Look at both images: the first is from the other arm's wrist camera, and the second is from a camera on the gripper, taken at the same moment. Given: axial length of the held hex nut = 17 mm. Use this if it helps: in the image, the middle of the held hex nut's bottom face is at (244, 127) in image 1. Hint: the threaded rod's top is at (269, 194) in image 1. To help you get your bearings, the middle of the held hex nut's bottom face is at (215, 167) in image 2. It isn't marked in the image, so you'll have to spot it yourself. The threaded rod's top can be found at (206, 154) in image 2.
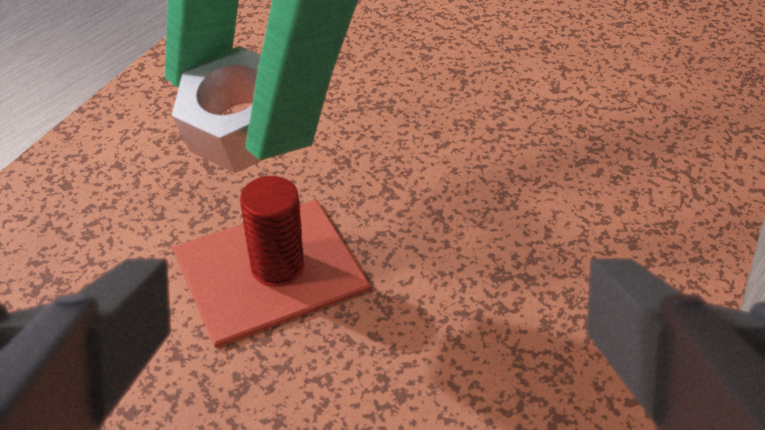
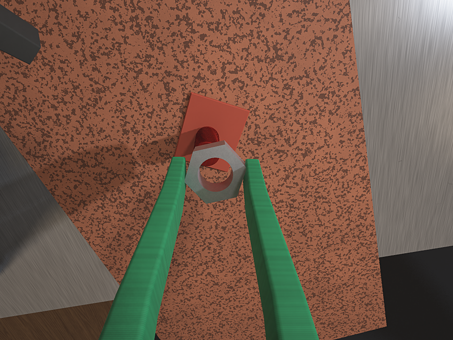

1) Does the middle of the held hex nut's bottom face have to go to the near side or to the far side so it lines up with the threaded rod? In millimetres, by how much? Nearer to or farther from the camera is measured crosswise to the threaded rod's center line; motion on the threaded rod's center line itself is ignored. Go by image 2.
far side, 2.3 mm

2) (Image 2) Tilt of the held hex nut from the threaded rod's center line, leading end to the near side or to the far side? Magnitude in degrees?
far side, 12 degrees

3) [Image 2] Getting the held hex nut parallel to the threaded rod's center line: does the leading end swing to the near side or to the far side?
near side

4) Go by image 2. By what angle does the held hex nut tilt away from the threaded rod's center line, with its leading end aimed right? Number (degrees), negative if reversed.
+1

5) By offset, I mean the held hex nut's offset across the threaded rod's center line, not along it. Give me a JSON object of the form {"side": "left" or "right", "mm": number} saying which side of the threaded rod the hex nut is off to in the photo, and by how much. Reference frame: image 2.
{"side": "right", "mm": 6.0}

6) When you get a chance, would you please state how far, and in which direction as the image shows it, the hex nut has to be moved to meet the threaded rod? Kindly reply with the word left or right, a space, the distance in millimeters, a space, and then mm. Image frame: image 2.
left 6.0 mm
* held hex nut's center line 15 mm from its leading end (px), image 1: (231, 94)
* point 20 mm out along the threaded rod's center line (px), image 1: (263, 148)
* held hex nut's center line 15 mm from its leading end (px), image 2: (215, 174)
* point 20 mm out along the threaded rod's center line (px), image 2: (206, 166)
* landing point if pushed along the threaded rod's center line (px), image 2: (215, 151)
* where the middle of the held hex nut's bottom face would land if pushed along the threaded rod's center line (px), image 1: (252, 188)
